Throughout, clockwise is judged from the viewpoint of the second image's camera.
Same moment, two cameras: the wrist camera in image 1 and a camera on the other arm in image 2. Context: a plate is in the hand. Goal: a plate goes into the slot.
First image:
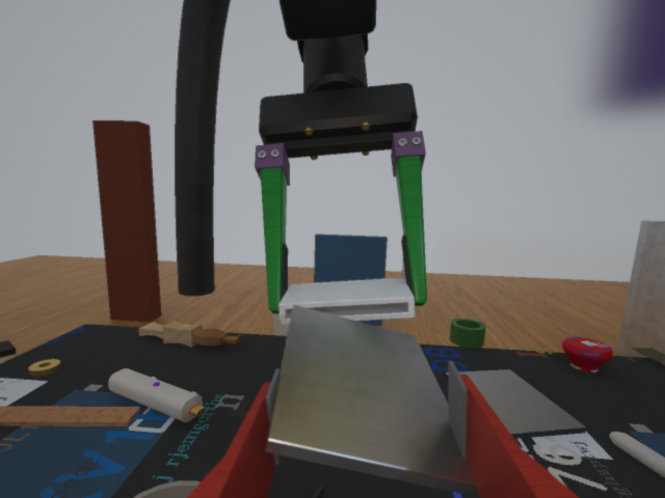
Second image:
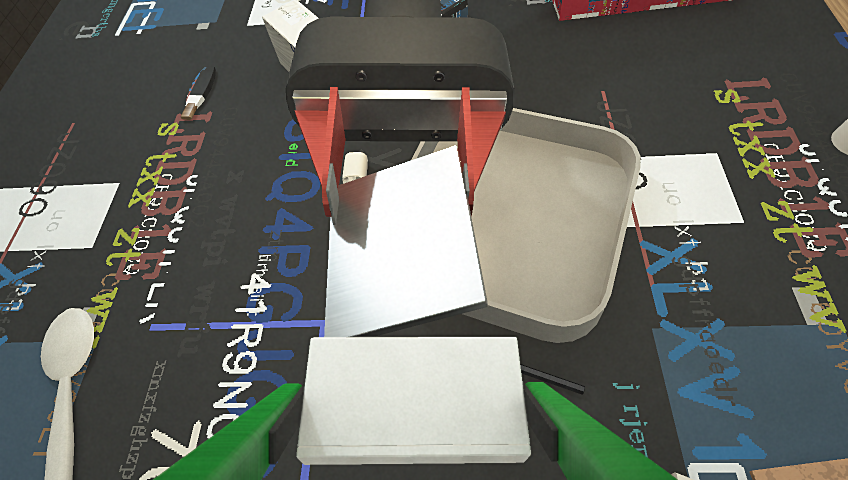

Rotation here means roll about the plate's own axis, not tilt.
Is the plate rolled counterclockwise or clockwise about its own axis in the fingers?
counterclockwise

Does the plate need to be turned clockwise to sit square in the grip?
yes
